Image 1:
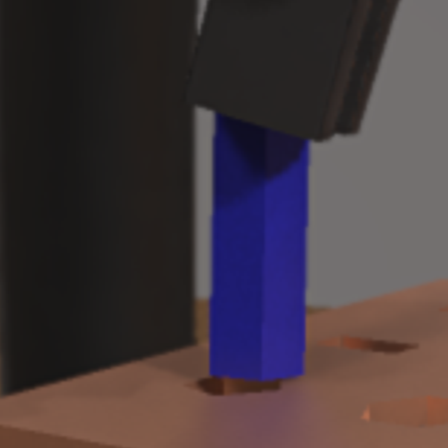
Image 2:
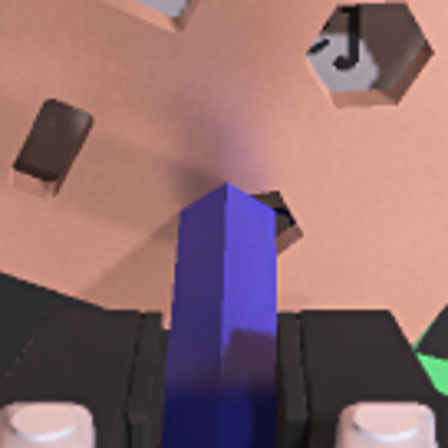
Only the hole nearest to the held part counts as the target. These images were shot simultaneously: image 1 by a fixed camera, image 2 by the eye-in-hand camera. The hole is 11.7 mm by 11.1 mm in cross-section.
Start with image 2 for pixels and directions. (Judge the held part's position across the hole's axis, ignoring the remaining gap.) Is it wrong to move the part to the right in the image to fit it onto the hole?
No

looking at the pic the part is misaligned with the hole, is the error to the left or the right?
to the left

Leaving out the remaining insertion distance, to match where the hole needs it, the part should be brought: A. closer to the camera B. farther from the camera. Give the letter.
B

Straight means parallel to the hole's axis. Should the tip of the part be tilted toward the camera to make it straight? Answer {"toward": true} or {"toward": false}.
{"toward": true}

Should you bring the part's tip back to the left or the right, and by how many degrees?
The left, 4°

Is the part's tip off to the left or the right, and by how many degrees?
The right, 4°

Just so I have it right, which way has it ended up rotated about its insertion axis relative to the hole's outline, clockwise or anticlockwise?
Anticlockwise

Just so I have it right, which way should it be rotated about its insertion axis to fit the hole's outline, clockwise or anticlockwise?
Clockwise
